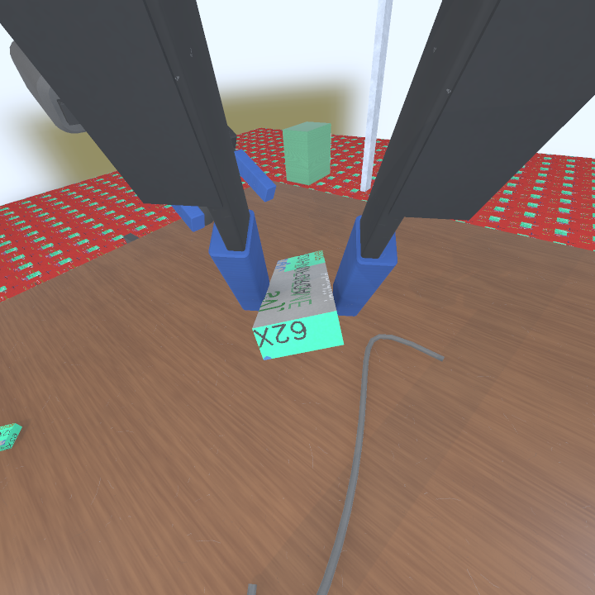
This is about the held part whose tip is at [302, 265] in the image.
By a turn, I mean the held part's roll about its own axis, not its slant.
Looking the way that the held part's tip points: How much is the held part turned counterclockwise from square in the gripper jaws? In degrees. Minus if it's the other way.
17

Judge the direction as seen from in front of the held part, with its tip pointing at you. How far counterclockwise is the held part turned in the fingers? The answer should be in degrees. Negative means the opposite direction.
-17

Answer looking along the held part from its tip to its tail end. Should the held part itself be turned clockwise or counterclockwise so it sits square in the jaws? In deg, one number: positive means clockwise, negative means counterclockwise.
-17
